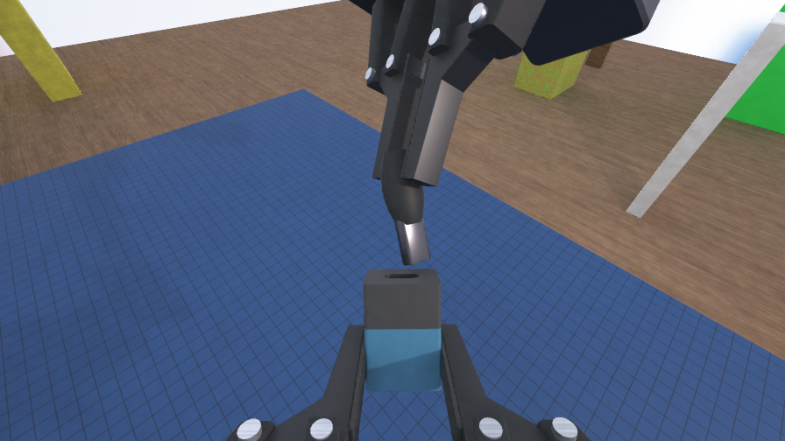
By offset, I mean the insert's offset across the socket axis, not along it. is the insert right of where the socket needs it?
yes

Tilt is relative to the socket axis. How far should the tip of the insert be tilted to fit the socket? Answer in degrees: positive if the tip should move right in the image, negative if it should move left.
-11°

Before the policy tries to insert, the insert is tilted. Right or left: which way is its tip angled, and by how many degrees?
Right, 11 degrees

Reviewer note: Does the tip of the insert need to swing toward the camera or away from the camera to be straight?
The tip needs to swing 4° away from the camera.

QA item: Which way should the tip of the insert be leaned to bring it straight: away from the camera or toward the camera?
The tip should be leaned 4° away from the camera.

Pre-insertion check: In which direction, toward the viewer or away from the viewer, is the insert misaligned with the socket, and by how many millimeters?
Away from the viewer, 3.7 mm

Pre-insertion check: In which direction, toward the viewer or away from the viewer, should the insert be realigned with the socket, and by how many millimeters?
Toward the viewer, 3.7 mm
